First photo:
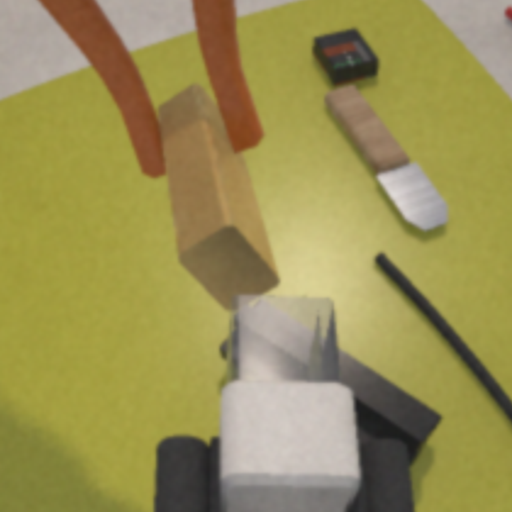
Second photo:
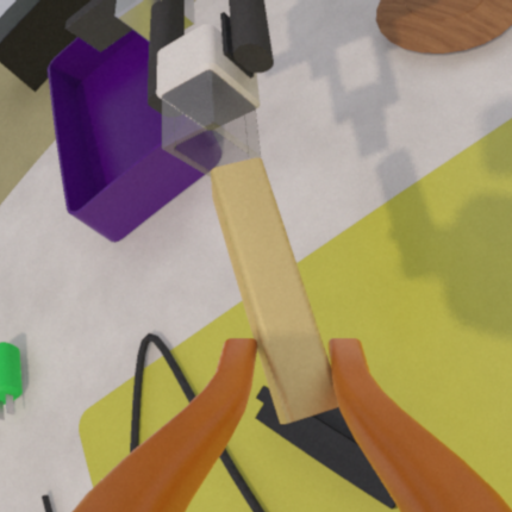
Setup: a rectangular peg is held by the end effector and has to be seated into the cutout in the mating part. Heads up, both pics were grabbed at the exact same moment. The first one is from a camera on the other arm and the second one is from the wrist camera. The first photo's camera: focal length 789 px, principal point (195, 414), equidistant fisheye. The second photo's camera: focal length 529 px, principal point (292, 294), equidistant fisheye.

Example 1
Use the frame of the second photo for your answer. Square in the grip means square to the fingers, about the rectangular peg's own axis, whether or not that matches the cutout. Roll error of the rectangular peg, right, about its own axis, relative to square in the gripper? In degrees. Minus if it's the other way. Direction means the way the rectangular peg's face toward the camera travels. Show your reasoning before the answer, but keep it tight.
Across its tip, its midline runs from (211, 186) to (260, 174)
Square in the fingers, that would run from (211, 187) to (260, 172)
So it's rolled about 7° right
=> 7

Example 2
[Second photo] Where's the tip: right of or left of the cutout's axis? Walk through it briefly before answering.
Tip at (236, 180), cutout at (212, 153)
Gap along the axis ≈ 13.1 mm
Pushed straight in, it lands at (232, 136)
Its miss has a component of 20.8 px right
Scale that way ≈ 3.78 px/mm
Offset = 20.8 / 3.78 = 5.5 mm
=> Right

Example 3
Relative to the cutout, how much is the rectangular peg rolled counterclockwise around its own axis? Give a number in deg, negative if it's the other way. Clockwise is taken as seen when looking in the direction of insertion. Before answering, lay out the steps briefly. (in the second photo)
Across its tip, its midline runs from (211, 186) to (260, 174)
Matched to the cutout, that would run from (216, 191) to (256, 168)
So it's rolled about 35° clockwise
=> -35

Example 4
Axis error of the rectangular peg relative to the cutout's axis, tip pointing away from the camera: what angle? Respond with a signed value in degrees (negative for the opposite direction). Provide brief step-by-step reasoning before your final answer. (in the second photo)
If it were straight, the rectangular peg would be seen about 60° from end-on
It's seen about 64° from end-on
Its back end leans 64 - 60 = 4° away from the camera, so its tip points towards the camera
=> -4

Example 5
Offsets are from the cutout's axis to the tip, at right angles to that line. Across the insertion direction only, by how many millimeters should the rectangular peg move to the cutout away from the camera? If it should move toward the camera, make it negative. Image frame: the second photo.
+7.1 mm

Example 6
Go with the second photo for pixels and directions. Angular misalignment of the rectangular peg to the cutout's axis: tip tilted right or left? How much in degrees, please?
Left, 11°

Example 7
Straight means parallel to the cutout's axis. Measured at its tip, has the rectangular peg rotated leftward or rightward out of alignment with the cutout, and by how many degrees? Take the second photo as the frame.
Leftward, 11°
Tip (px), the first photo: (230, 270)
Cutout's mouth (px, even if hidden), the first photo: (277, 336)
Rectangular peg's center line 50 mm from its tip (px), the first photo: (201, 139)
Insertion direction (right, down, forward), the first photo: [-0.02, 0.85, -0.52]
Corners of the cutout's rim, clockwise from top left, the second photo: (171, 148), (210, 128), (252, 158), (214, 174)
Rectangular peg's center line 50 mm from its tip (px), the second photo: (297, 375)
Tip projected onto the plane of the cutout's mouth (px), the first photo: (230, 325)

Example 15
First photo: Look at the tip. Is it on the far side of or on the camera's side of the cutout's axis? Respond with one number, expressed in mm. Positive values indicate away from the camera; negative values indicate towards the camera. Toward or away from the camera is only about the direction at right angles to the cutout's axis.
-3.5

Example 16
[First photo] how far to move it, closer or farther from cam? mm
farther, 3.5 mm
